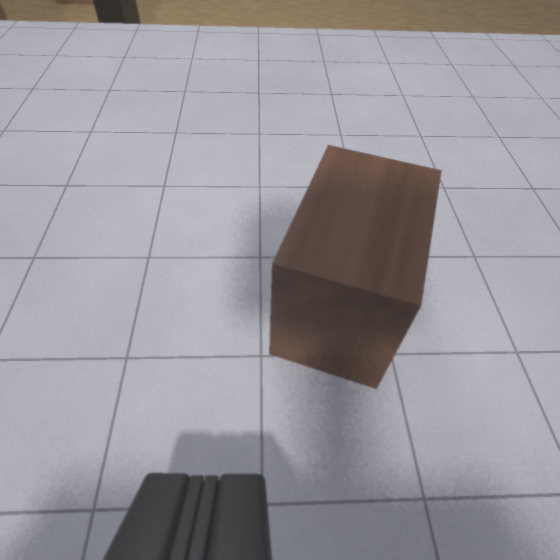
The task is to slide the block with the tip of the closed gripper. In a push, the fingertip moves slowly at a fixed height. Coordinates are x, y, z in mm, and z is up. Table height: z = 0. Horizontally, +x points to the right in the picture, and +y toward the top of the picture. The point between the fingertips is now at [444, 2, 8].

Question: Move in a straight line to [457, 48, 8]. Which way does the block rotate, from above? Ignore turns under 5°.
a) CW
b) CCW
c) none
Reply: a
